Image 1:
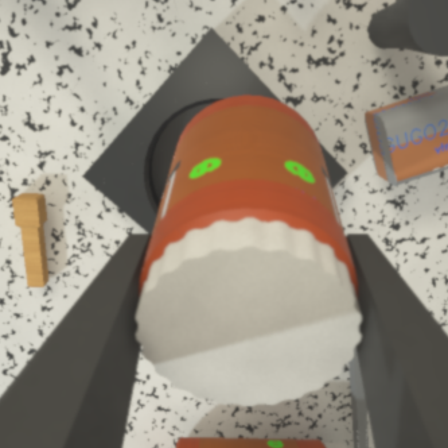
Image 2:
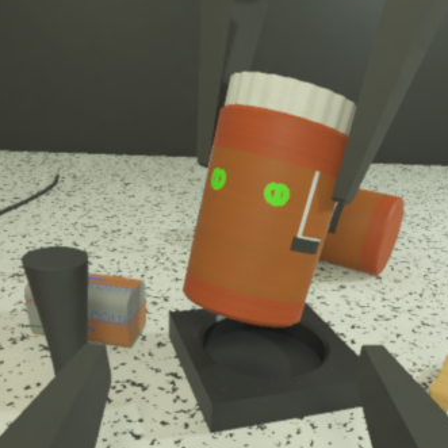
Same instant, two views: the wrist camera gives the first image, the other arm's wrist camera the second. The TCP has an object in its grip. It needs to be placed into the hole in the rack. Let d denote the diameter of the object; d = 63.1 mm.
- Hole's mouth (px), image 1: [220, 178]
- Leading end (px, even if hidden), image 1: [248, 166]
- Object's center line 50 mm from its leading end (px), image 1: [248, 232]
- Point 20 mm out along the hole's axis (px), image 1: [220, 187]
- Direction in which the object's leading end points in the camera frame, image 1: [0.00, -0.61, 0.80]
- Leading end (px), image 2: [240, 306]
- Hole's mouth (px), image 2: [264, 339]
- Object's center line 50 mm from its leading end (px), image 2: [265, 209]
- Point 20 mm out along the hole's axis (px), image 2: [268, 307]
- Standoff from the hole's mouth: 21 mm
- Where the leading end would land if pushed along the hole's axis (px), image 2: [237, 340]
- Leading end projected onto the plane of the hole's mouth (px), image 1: [246, 159]
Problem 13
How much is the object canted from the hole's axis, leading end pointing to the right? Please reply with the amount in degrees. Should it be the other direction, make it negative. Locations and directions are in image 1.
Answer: 3
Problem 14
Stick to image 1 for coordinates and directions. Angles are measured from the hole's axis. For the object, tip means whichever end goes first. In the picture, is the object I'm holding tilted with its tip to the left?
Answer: No
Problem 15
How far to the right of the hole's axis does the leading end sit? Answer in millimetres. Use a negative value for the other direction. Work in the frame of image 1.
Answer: 12
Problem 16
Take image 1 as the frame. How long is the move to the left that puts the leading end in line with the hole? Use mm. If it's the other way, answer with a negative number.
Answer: 12
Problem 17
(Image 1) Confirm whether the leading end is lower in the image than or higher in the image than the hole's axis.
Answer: Higher
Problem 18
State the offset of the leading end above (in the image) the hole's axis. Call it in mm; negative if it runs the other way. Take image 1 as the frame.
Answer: 9
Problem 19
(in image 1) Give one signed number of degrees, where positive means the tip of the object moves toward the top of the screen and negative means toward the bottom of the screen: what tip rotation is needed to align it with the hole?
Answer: -16
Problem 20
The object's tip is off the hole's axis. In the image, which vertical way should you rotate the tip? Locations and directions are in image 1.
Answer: Down
